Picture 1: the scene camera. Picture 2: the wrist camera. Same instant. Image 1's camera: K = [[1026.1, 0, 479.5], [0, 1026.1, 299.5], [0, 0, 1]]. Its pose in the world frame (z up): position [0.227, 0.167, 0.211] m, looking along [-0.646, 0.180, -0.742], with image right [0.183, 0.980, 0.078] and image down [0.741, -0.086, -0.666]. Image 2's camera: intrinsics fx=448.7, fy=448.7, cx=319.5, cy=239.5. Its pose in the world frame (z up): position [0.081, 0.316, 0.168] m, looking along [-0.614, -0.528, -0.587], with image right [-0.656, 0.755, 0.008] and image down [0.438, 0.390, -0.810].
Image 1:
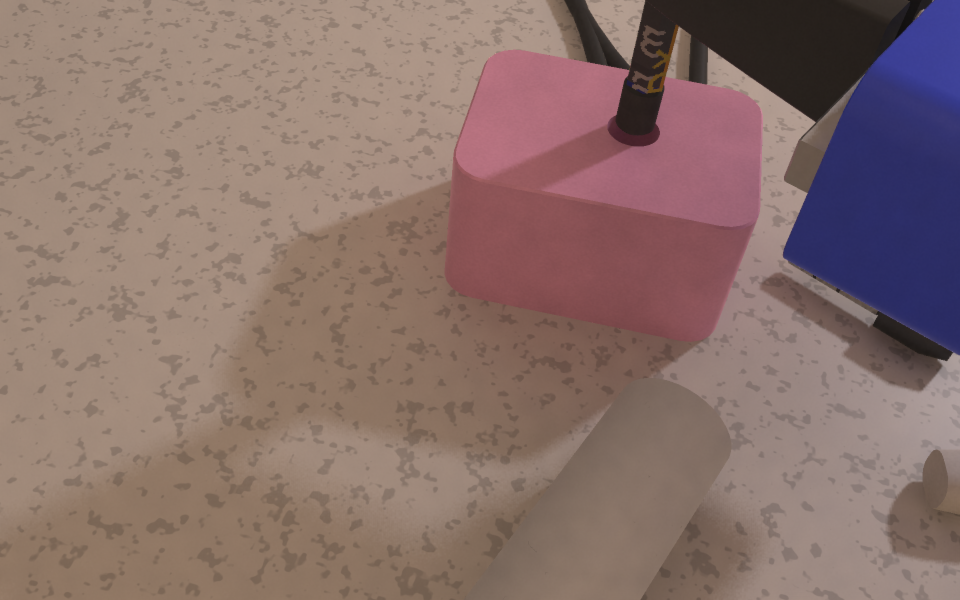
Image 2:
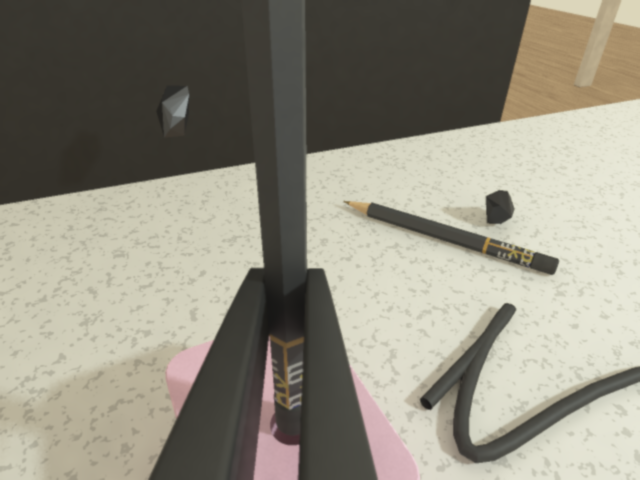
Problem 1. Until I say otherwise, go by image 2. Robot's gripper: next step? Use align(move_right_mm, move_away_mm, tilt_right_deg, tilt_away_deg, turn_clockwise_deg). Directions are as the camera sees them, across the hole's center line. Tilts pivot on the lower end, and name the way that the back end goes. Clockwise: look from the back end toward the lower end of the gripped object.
align(0.0, 0.0, 0, 0, 0)
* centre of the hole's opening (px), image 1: (633, 129)
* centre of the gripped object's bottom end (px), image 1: (634, 125)
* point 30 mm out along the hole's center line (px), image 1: (657, 31)
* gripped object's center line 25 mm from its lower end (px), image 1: (654, 44)
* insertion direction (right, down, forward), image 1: [-0.08, 0.67, 0.74]
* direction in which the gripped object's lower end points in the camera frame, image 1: [-0.08, 0.66, 0.74]
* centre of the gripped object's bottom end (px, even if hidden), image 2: (293, 421)
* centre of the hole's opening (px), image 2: (293, 423)
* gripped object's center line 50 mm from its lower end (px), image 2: (287, 300)
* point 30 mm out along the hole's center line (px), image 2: (290, 358)
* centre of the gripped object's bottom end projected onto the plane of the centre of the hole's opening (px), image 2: (293, 423)
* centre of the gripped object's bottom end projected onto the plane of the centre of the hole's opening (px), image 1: (633, 129)
